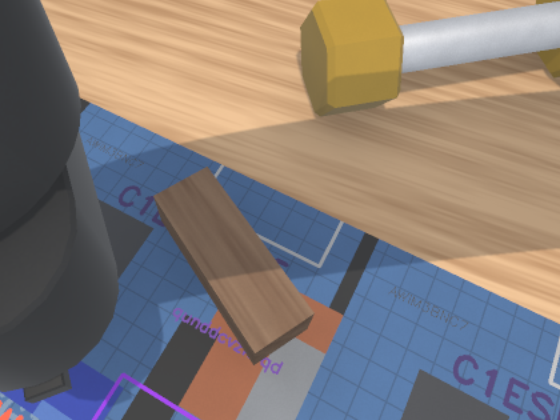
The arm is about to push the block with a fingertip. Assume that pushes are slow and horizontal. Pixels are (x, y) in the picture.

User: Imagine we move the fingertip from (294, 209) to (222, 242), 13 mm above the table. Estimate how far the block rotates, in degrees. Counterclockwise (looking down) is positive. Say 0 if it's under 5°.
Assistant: 13
